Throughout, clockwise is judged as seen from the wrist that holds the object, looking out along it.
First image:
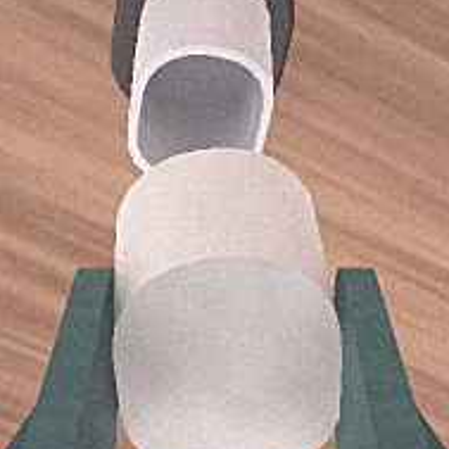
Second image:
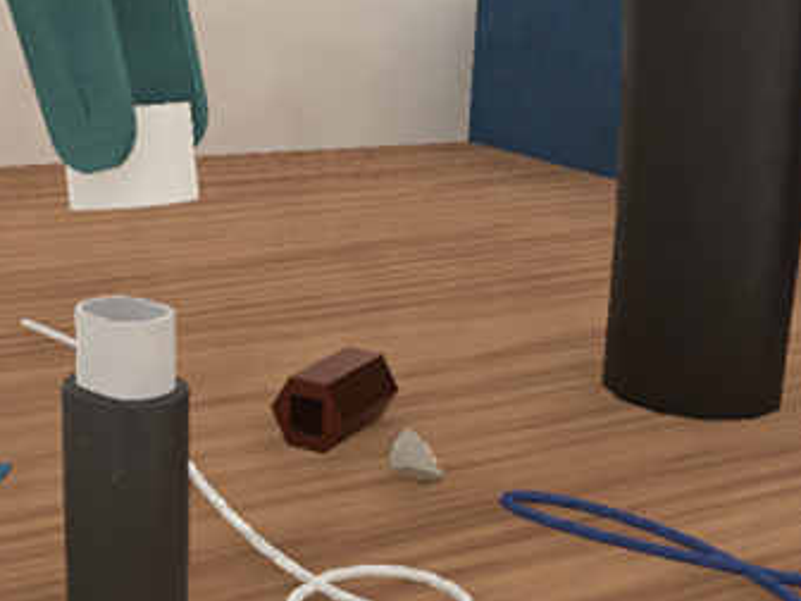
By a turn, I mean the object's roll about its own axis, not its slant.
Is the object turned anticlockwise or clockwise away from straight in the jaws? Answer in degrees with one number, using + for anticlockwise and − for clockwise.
4.3
